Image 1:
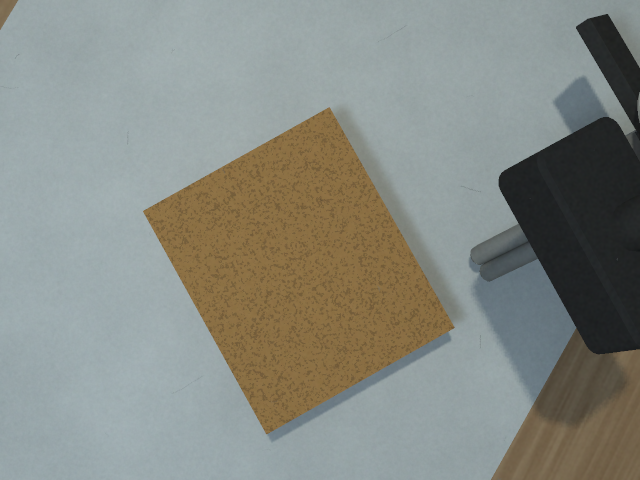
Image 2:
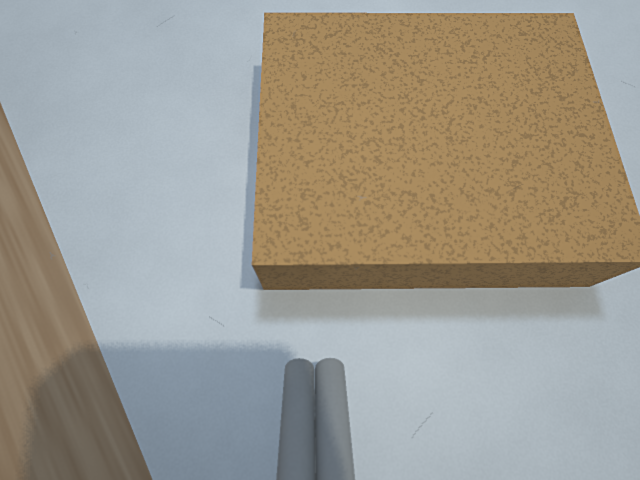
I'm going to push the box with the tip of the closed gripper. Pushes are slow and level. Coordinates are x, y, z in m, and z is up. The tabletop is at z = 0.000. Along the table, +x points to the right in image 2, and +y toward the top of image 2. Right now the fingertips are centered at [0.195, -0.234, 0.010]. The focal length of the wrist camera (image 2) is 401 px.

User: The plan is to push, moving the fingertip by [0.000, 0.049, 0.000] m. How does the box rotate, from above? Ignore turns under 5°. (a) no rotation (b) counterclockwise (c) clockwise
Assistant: c

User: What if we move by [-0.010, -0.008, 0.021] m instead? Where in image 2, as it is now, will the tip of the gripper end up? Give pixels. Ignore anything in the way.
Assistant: [269, 405]

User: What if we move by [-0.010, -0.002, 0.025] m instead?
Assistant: [267, 374]

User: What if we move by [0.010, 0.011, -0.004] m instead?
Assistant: [349, 334]

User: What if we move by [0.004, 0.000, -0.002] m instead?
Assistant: [329, 372]
